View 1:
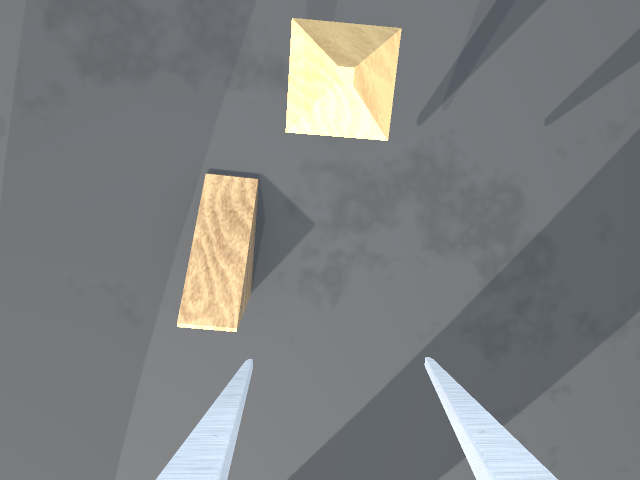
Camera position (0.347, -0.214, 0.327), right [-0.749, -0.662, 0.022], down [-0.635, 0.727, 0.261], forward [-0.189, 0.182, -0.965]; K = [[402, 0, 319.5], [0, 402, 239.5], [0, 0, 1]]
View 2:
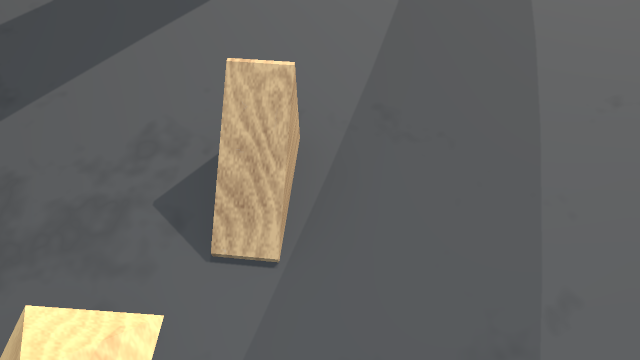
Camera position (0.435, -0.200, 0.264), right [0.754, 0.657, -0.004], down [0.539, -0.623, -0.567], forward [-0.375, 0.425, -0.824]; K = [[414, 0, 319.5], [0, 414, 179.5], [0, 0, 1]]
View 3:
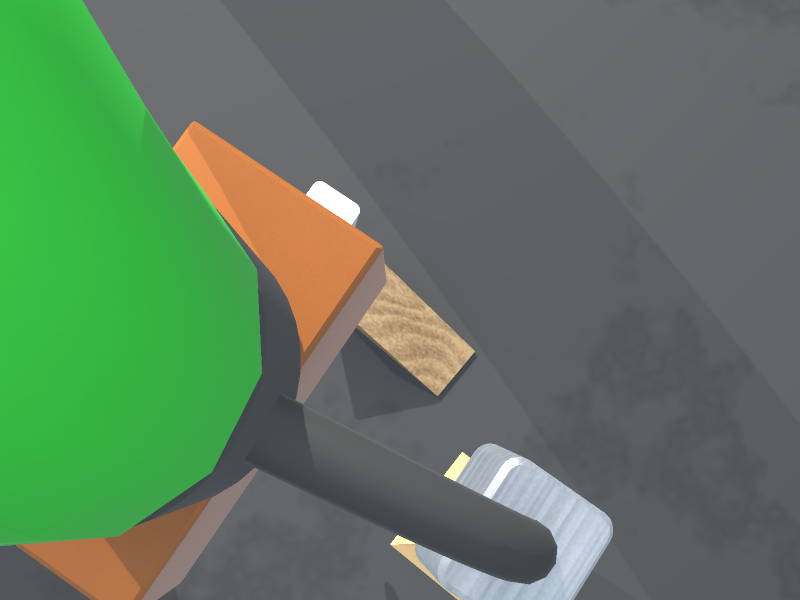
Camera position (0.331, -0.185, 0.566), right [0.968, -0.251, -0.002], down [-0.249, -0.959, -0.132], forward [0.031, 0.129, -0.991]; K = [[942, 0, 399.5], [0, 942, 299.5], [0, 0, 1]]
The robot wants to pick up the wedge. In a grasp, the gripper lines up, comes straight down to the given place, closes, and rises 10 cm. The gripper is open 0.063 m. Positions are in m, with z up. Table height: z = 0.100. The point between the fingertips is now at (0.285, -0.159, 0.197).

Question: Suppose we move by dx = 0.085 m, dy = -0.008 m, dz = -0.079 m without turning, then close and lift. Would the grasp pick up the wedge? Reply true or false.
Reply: false

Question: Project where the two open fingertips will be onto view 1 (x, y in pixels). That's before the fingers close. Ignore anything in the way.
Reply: (153, 169) and (277, 169)

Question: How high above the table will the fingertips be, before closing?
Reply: 0.018 m
